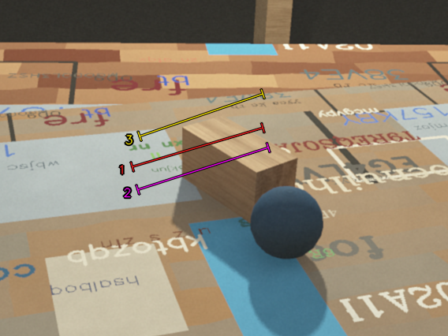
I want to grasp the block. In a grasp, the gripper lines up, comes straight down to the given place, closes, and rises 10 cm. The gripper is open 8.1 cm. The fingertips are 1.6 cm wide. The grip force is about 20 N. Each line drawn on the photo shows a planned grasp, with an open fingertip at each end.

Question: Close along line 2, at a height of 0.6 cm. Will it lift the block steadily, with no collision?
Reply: Yes
